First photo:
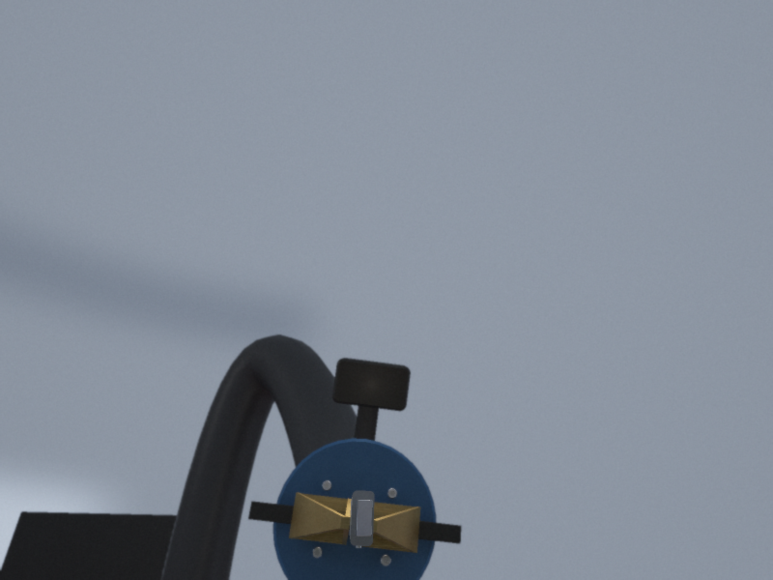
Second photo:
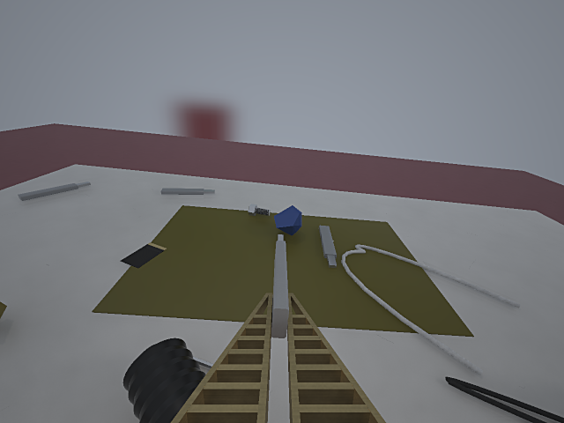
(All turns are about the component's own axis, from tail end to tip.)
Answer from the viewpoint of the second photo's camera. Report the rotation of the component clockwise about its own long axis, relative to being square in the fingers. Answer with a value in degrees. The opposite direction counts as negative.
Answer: 5

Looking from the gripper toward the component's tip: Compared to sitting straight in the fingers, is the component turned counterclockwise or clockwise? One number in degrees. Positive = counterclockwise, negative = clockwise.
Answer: -5
